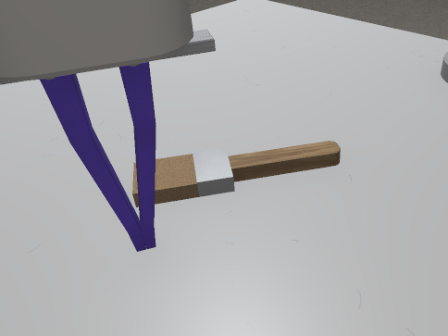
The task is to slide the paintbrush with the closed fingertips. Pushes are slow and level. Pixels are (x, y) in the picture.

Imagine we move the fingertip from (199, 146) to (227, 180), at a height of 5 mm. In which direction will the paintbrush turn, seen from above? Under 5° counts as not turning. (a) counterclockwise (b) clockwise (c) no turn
a
